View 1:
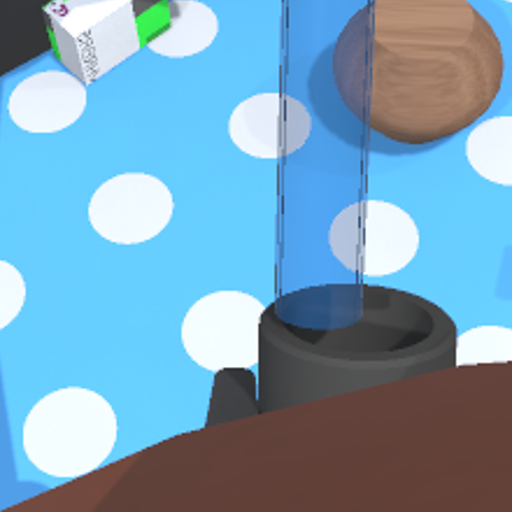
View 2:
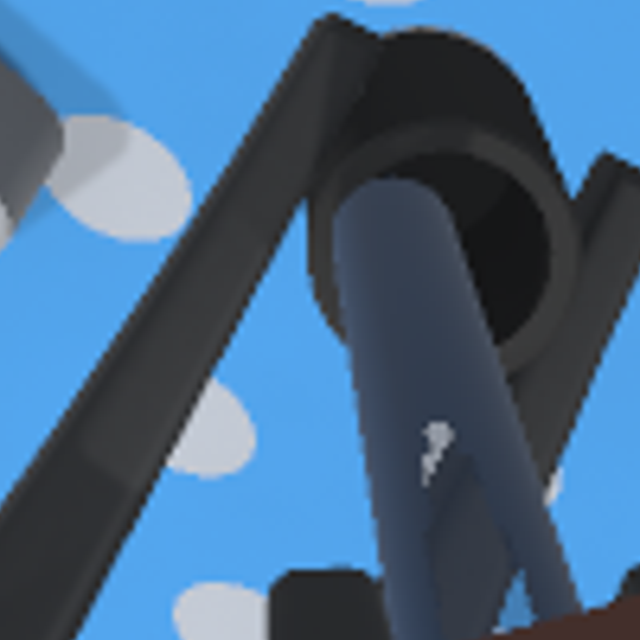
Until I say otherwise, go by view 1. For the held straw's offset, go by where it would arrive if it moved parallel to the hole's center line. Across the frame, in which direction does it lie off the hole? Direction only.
left

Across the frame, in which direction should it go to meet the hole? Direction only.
right
